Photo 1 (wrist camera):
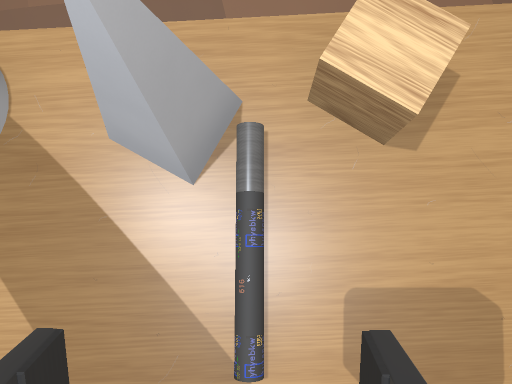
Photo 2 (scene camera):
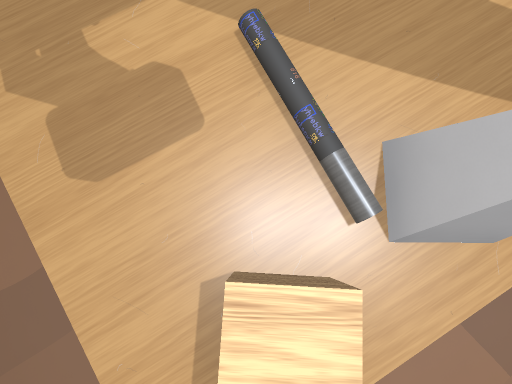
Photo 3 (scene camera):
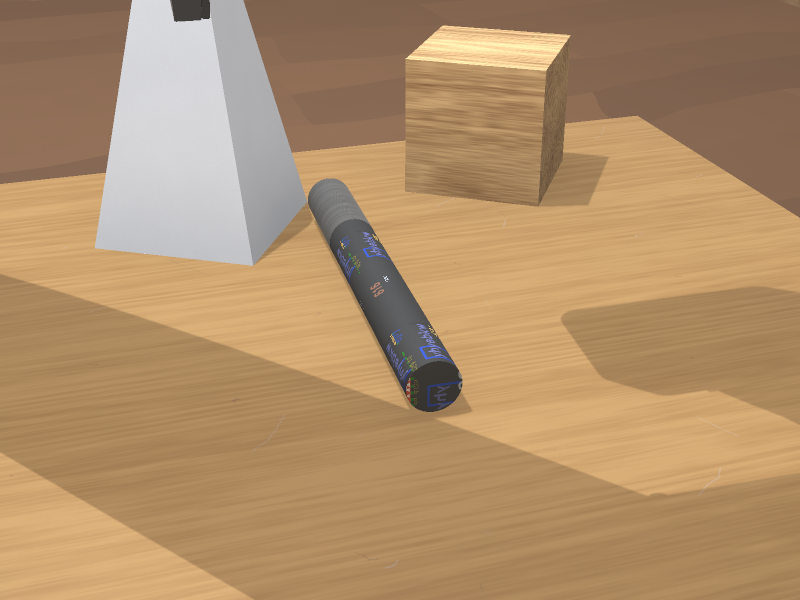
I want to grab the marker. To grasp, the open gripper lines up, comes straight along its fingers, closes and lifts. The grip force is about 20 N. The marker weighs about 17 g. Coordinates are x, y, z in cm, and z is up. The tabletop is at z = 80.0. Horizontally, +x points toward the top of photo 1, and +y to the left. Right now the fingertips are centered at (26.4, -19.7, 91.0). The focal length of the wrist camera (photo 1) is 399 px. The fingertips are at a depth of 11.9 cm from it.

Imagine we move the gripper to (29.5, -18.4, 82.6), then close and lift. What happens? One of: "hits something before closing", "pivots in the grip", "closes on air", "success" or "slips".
closes on air

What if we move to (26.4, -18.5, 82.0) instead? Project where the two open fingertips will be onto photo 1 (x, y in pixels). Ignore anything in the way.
(127, 316) and (294, 317)

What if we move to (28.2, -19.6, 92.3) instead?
(44, 305) and (362, 306)
